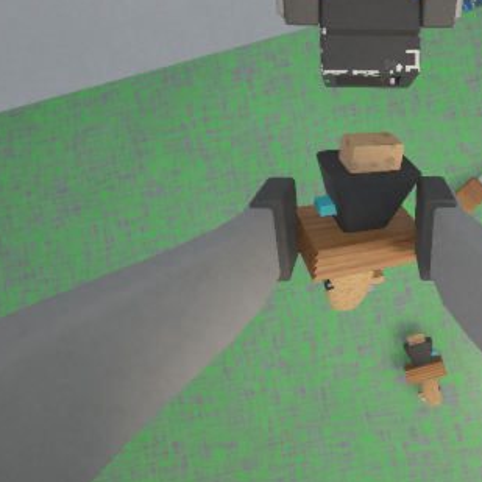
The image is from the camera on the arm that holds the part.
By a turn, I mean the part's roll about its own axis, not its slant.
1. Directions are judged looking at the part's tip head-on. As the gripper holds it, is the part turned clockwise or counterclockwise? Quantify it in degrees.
25° counterclockwise
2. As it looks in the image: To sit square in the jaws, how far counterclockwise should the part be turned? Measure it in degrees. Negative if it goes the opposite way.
-25
